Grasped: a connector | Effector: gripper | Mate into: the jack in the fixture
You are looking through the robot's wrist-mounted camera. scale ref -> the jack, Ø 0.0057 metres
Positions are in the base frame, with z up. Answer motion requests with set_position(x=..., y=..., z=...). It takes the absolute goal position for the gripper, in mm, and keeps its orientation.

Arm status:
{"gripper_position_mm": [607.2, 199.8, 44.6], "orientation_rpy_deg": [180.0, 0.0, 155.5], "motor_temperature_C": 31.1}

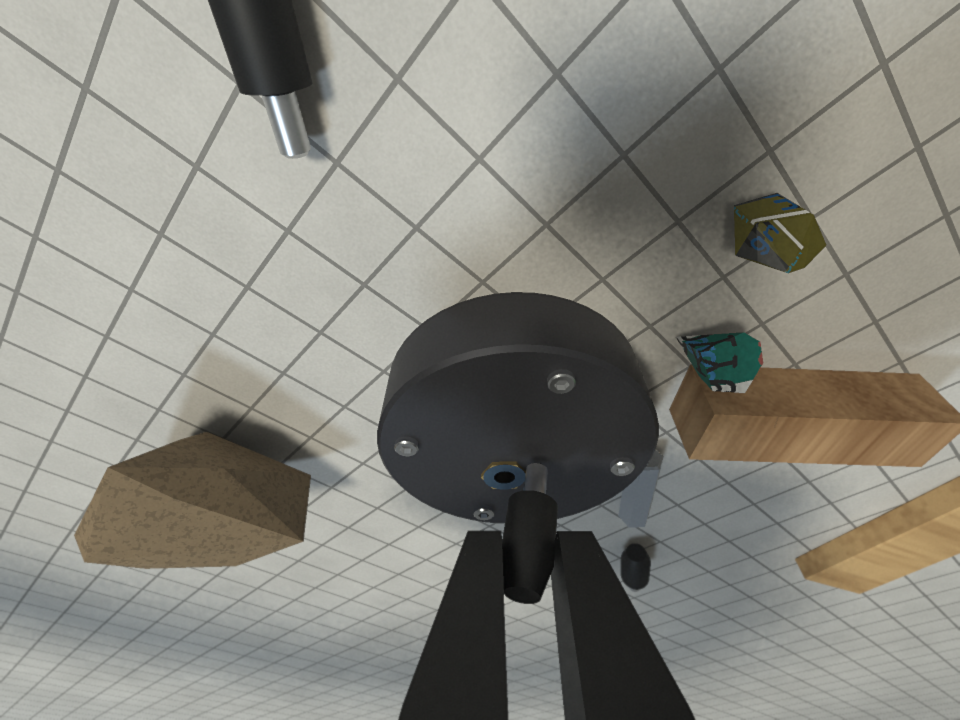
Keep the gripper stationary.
set_position(x=607.2, y=199.8, z=44.6)

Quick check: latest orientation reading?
[180.0, 0.0, 155.5]

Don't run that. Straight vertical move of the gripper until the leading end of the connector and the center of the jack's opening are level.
set_position(x=607.2, y=199.8, z=43.0)
